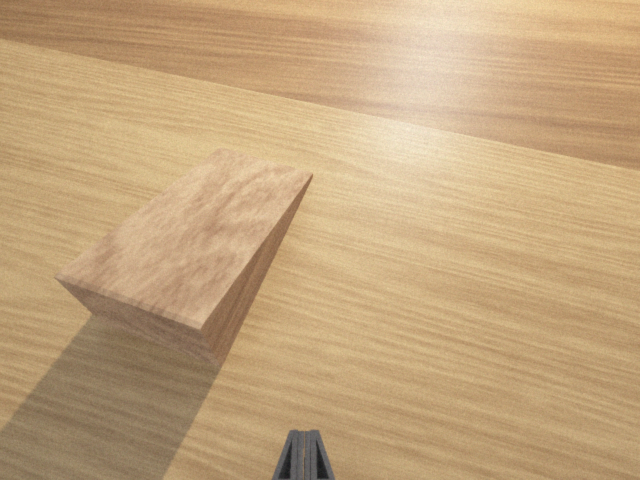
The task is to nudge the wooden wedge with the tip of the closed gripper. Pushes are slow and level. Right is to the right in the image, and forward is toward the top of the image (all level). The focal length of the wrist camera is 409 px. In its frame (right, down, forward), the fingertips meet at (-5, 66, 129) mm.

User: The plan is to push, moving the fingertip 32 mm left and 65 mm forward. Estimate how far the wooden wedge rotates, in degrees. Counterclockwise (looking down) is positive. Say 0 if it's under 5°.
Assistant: 0

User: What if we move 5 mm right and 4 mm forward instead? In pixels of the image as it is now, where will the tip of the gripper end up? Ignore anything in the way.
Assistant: (320, 432)
